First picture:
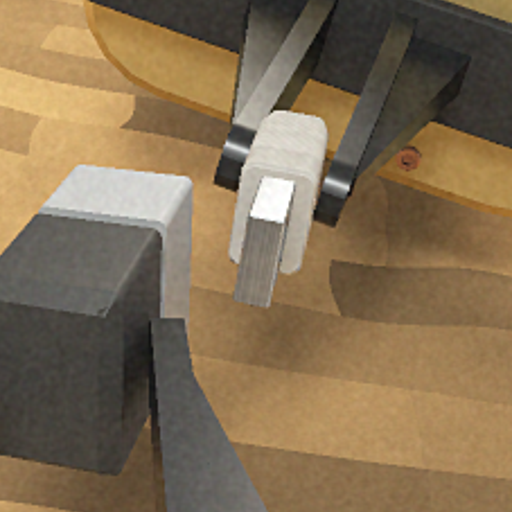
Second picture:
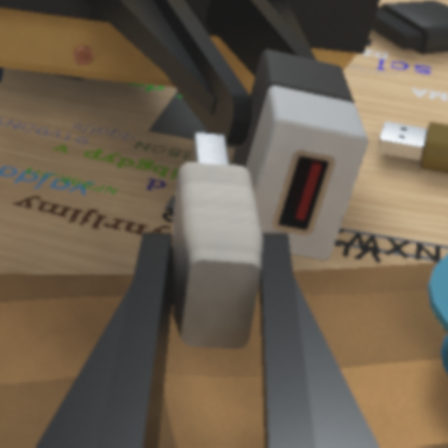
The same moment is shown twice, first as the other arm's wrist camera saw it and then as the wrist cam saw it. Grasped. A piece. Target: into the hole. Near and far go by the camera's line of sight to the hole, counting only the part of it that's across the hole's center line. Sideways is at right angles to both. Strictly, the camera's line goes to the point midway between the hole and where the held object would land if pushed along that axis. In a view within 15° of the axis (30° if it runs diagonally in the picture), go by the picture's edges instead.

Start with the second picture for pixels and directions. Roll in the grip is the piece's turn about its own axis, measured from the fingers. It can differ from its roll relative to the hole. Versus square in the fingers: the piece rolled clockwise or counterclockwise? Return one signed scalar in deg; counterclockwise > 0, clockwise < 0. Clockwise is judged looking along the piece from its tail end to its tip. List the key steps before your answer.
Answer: Across its tip, its midline runs from [189, 168] to [219, 171]
Square in the fingers, that would run from [189, 170] to [220, 169]
So it's rolled about 8° clockwise
So: -8
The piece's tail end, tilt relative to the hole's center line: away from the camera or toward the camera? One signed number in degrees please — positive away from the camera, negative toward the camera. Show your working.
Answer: If it were straight, the piece would be seen about 27° from end-on
It's seen about 27° from end-on
Its tail end leans 27 - 27 = 0°
So: 0
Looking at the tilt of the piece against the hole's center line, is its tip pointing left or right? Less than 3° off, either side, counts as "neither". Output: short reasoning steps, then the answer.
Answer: Tip at [204, 170]
30 mm back along its center line: [217, 281]
If it were straight, that would be at [206, 279]
The difference has a component of 10.0 px right
At about 8.26 px/mm, that's 10.0 / 8.26 = 1.2 mm
Its tail end leans asin(1.2 / 30) = 2° that way, so its tip points left
So: neither
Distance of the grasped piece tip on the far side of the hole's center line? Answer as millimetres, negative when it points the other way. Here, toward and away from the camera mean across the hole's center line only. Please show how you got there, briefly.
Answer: The second picture: tip at [204, 170], hole at [303, 193]
The first picture: tip at [258, 262], hole at [132, 253]
Let g be the gap along the axis, d the offset away from the second picture's camera, and s the offset to the right in the second picture
s ≈ -14.1 mm
In the second picture it looks -6.2 mm out along the axis: 0.48 g + 0.87 d + 0.08 s = -6.2
In the first picture it looks 6.8 mm out along the axis: 0.51 g - 0.86 d - 0.11 s = 6.8
Solving: g = 0.2 mm, d = -6.0 mm
So: -6.0
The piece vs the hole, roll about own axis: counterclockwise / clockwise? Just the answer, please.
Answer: Counterclockwise
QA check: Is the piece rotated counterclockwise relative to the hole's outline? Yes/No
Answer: Yes
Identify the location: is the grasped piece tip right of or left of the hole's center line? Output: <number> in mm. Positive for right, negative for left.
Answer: -14.1
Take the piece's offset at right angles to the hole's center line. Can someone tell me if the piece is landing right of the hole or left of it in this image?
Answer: It's landing left of it.
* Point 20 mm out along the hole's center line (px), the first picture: [172, 189]
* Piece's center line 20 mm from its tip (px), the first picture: [278, 196]
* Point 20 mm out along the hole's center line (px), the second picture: [317, 263]
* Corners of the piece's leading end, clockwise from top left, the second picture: [194, 132], [225, 134], [214, 206], [184, 203]
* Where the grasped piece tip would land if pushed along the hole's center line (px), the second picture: [204, 169]
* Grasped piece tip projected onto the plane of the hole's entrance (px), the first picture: [257, 263]
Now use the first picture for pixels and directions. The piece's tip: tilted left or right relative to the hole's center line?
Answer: Right
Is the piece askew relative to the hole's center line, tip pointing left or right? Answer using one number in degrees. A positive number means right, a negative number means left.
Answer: 2
